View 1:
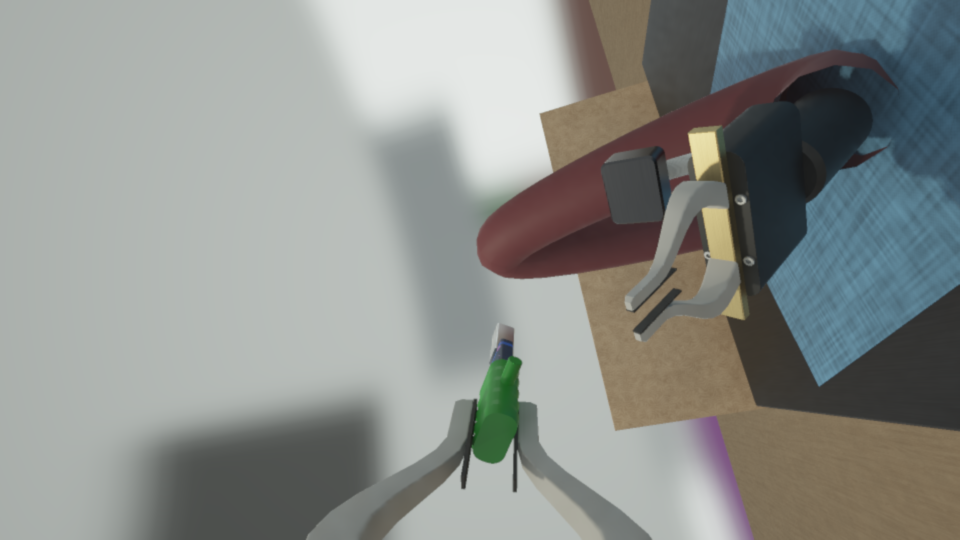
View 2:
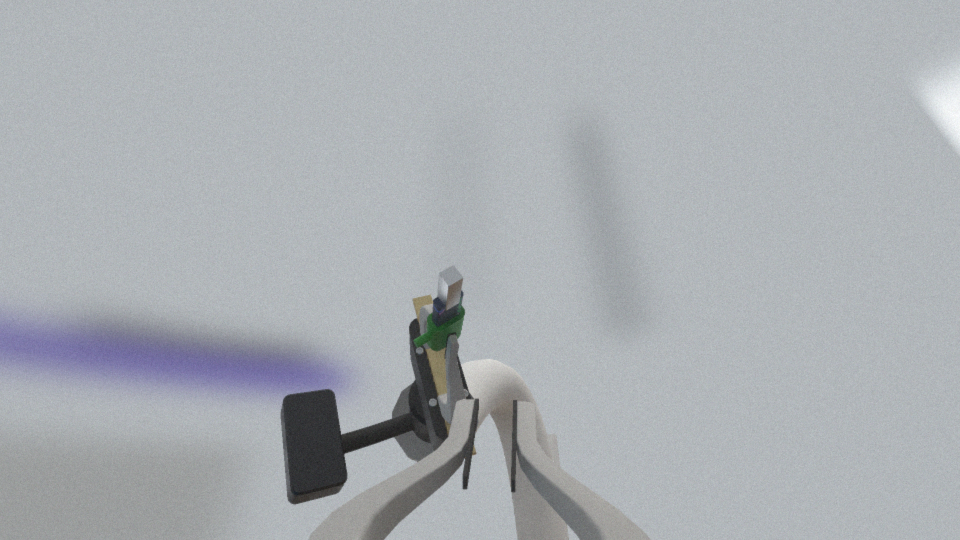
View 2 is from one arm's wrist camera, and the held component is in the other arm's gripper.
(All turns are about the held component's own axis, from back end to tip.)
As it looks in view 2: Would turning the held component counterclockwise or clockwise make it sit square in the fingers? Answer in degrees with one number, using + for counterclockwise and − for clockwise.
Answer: -19
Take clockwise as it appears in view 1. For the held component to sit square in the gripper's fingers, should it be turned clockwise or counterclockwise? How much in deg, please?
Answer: 19 degrees counterclockwise
